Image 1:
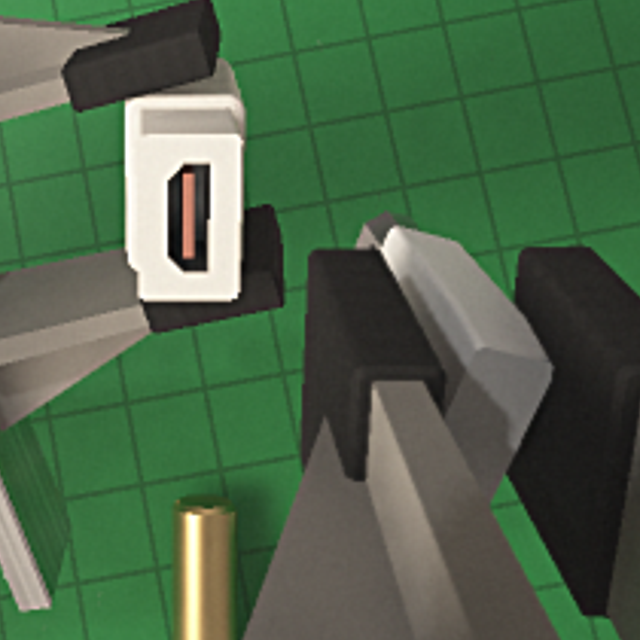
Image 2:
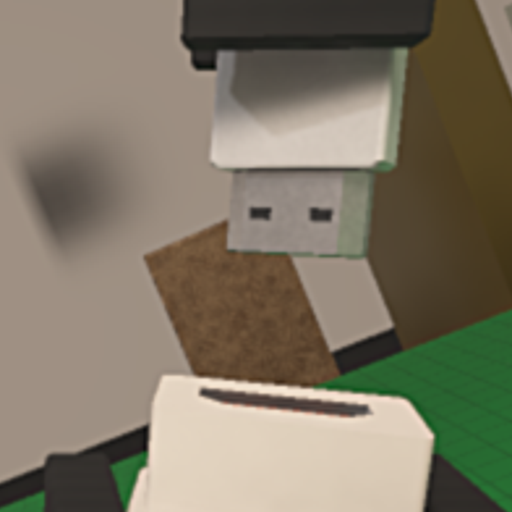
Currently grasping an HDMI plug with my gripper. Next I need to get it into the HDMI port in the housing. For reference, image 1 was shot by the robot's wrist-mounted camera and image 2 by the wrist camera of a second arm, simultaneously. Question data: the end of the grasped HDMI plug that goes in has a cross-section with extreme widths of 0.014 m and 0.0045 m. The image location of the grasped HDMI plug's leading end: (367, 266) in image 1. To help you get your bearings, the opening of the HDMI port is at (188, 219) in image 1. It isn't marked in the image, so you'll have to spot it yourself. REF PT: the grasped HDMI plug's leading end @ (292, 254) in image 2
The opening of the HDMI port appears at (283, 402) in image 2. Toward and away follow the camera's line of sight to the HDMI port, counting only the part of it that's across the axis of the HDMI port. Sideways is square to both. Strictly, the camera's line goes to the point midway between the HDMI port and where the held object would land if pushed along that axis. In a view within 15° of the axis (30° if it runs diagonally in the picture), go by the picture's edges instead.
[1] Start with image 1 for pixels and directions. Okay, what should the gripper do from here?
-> Swing the HDMI plug's rear end 4.2° left, pivoting on its leading end. Twist it 18.1° counterclockwise, as seen from its rear end. Shift the HDMI plug 18 mm left and 6 mm to the near side. Then push it straight in.
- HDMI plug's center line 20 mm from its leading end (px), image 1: (432, 367)
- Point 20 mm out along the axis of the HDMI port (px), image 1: (197, 302)
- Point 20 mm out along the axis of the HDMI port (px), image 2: (308, 174)
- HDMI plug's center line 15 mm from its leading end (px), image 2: (304, 111)
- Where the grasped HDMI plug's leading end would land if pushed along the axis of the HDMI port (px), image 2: (280, 358)
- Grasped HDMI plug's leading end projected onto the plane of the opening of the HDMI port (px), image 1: (346, 222)
